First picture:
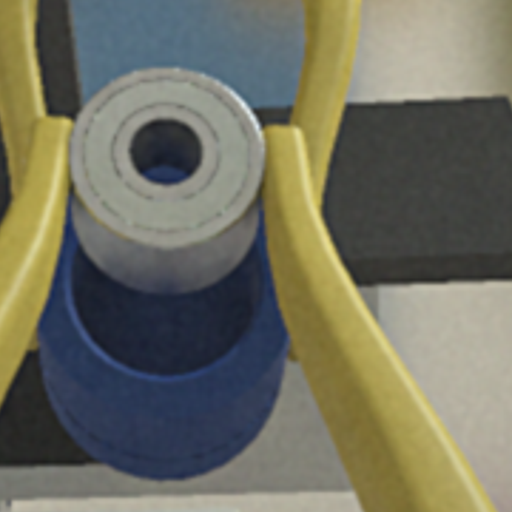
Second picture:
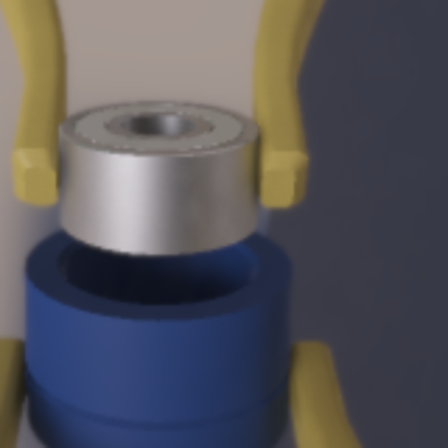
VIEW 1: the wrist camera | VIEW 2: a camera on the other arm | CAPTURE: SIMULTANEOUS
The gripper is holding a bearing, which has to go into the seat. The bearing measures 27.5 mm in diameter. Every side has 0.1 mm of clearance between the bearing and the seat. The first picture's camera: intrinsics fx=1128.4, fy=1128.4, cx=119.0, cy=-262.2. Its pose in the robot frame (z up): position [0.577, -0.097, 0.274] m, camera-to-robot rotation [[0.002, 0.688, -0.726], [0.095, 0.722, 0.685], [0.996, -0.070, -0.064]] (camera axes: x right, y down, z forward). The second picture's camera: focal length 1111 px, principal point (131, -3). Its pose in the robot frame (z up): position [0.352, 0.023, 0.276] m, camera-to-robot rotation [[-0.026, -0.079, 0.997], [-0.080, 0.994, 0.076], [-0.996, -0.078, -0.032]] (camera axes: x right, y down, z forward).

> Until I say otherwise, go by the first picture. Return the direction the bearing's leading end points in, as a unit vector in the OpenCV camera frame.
[0.01, 0.78, 0.63]

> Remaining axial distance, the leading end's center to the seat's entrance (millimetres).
9 mm

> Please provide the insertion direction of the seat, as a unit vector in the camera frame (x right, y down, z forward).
[0.01, 0.78, 0.62]

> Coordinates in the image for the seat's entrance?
(163, 273)

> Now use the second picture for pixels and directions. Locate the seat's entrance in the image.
(158, 261)

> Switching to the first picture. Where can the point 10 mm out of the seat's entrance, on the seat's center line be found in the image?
(164, 239)

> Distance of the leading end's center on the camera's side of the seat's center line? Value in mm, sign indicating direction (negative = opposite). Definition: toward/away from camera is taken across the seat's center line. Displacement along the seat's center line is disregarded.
-6

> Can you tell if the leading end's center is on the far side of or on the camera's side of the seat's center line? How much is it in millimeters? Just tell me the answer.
far side, 6 mm

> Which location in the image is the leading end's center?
(165, 199)

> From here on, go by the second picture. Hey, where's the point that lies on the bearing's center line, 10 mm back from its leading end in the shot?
(159, 146)

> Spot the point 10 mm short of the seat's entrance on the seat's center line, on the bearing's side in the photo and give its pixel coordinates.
(158, 195)

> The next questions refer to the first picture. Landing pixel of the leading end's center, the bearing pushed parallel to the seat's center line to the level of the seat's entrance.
(164, 231)

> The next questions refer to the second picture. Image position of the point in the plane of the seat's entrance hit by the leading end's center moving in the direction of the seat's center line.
(158, 279)

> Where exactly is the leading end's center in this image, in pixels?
(158, 216)

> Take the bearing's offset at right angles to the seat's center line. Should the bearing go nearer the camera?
No

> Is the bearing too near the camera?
Yes

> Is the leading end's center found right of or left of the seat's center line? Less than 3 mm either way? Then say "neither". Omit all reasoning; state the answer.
neither
